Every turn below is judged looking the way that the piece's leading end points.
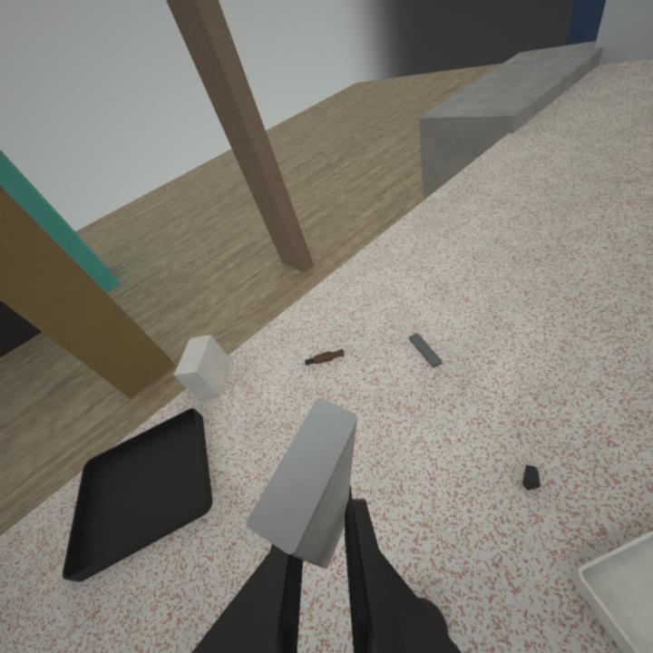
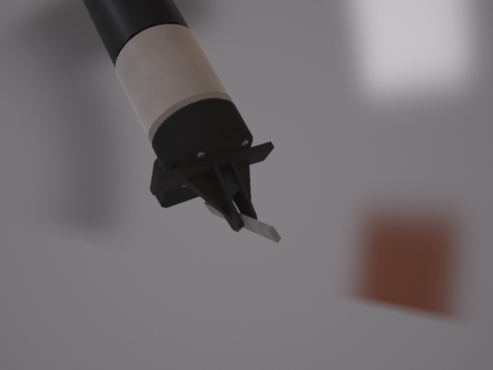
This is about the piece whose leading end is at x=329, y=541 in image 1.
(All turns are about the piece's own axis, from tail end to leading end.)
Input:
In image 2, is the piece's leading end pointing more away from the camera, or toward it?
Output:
Toward
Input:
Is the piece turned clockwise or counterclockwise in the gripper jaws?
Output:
Clockwise
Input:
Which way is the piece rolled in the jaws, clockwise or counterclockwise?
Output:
Clockwise
